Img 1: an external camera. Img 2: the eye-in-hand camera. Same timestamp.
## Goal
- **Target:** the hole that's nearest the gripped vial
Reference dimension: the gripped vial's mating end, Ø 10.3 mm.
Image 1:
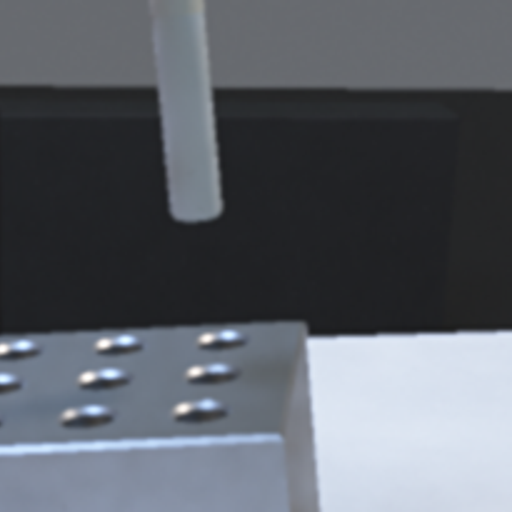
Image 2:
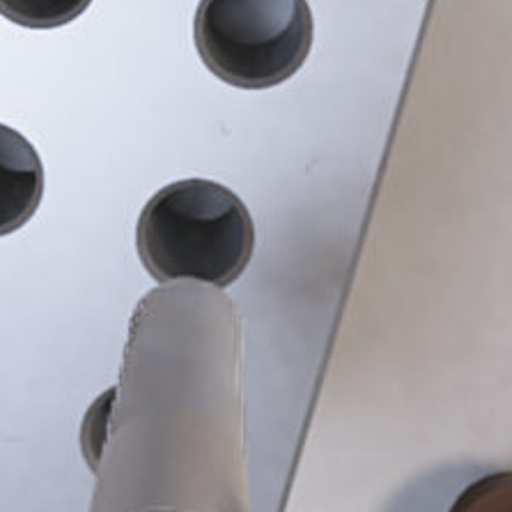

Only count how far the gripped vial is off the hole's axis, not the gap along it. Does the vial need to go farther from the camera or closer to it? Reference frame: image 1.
Farther from the camera, by 1 mm.
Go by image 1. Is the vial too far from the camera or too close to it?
Too close to the camera, by 1 mm.
